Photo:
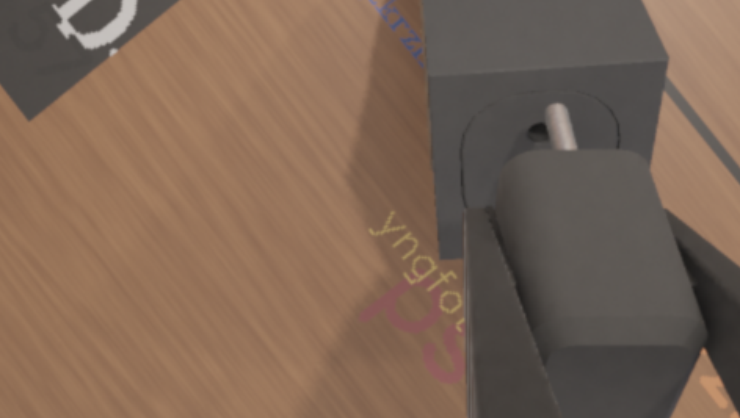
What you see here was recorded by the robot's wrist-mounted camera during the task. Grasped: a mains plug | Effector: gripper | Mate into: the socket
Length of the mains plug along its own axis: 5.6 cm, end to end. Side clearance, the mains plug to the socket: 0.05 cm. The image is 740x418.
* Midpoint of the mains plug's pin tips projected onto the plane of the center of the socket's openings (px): (543, 127)
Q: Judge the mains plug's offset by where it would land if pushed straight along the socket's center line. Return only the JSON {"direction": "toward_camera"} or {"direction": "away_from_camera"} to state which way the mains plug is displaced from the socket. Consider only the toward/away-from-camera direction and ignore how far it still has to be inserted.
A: {"direction": "toward_camera"}
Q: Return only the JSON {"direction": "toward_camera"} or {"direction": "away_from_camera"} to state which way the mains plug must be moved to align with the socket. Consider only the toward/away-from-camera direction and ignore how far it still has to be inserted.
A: {"direction": "away_from_camera"}
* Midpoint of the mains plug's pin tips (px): (548, 146)
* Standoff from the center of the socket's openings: 6.2 mm
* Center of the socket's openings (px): (538, 167)
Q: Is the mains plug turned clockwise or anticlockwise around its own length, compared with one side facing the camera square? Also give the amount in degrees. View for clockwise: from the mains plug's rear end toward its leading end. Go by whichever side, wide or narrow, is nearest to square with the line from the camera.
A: Clockwise, 17 deg
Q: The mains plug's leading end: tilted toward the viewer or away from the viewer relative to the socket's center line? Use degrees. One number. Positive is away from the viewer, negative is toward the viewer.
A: -2
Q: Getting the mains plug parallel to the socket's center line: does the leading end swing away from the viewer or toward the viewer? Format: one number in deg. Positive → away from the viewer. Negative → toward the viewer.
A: 2
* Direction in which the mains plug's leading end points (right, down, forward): [0.00, -0.67, 0.74]
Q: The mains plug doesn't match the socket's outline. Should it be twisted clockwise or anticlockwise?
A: anticlockwise
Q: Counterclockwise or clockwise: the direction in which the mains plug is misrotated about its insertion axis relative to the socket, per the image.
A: clockwise
